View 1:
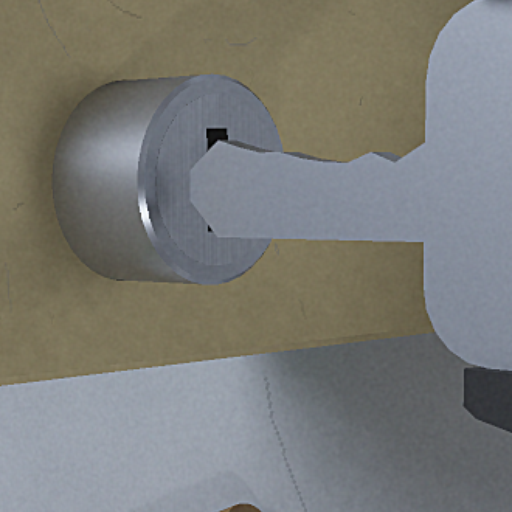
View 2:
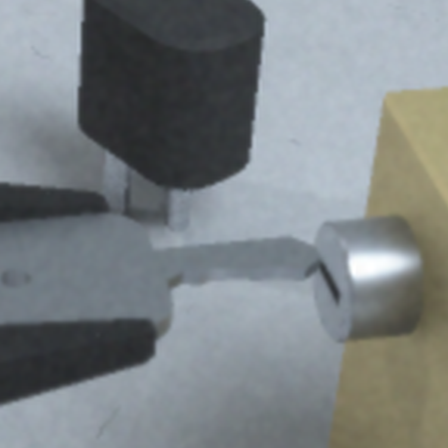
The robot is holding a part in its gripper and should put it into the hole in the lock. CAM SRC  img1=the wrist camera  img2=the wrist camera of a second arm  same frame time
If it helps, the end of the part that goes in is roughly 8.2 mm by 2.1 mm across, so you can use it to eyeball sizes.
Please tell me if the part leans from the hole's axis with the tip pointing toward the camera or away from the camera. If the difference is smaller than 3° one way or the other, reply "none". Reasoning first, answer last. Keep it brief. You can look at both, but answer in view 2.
If it were straight, the part would be seen about 72° from end-on
It's seen about 72° from end-on
Its rear end leans 72 - 72 = 0°
Answer: none

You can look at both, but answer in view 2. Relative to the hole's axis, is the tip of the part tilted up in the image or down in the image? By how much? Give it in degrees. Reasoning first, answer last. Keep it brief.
Tip at (318, 257)
30 mm back along its center line: (110, 278)
If it were straight, that would be at (110, 278)
The difference has a component of 0.0 px down in the image
At about 7.27 px/mm, that's 0.0 / 7.27 = 0.0 mm
Its rear end leans asin(0.0 / 30) = 0° that way
Answer: 0°

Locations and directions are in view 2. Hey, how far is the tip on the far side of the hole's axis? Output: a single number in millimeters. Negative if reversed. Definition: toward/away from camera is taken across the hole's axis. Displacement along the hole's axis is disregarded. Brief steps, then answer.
View 2: tip at (318, 257), hole at (330, 282)
View 1: tip at (199, 185), hole at (217, 179)
Let g be the gap along the axis, d the offset away from view 2's camera, and s the offset downward in view 2
s ≈ -3.6 mm
In view 2 it looks 1.4 mm out along the axis: 0.95 g + 0.31 d = 1.4
In view 1 it looks 0.4 mm across the axis (down is positive): 0.77 d - 0.64 s = 0.4
Solving: g = 2.3 mm, d = -2.5 mm
Answer: -2.5

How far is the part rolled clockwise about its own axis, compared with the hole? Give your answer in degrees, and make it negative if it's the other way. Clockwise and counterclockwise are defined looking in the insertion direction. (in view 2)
2
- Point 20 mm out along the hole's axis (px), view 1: (415, 177)
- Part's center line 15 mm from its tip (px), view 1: (347, 184)
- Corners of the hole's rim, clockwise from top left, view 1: (206, 128), (227, 127), (228, 230), (207, 232)
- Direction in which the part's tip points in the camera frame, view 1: [-0.58, -0.05, 0.81]
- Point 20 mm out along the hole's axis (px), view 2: (195, 296)
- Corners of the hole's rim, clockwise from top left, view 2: (322, 257), (340, 293), (338, 307), (320, 271)
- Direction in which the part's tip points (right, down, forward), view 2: [0.96, -0.11, 0.26]
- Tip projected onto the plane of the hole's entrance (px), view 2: (333, 256)
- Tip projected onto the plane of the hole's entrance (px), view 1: (179, 185)

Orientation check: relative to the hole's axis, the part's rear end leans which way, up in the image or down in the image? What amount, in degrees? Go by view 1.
0°
